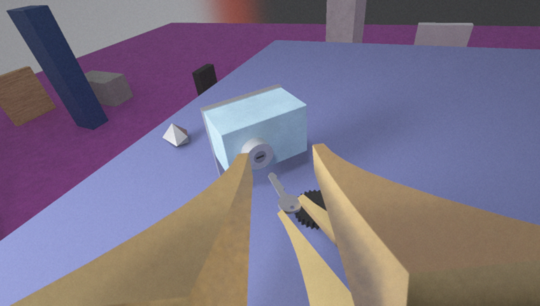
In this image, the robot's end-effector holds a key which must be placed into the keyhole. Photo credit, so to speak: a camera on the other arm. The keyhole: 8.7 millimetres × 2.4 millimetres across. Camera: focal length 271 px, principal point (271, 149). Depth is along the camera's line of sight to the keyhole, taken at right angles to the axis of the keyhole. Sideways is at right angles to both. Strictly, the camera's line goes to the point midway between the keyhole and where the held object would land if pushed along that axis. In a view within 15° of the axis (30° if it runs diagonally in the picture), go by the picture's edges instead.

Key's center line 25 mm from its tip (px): (281, 190)
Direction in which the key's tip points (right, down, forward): [-0.36, -0.53, 0.76]
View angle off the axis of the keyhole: 42.8°
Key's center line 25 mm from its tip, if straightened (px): (284, 189)
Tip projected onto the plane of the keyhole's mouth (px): (258, 158)

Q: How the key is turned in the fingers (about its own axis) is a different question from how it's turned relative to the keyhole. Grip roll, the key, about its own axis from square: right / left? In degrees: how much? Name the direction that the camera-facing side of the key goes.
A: Unclear from this view: probably between 7.0° right and 47.0° right. A closer look or another angle would help.

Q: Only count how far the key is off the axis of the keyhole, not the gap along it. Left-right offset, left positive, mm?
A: 1.9 mm

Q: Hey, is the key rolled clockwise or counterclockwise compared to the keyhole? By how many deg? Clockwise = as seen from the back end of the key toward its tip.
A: Can't tell exactly from this view: somewhere between 40.0° clockwise and 0.0°. I'd look again from closer, or from another side.

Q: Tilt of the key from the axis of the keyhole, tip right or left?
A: Right

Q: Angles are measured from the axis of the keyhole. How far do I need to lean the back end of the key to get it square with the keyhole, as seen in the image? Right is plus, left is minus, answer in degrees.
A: 6.0°
